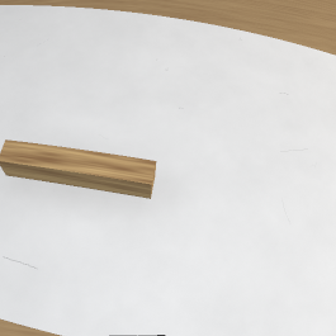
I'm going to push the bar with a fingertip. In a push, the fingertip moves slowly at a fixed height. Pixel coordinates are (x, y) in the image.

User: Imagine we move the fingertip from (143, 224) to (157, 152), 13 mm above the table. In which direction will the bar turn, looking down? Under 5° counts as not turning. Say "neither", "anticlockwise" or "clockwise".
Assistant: anticlockwise
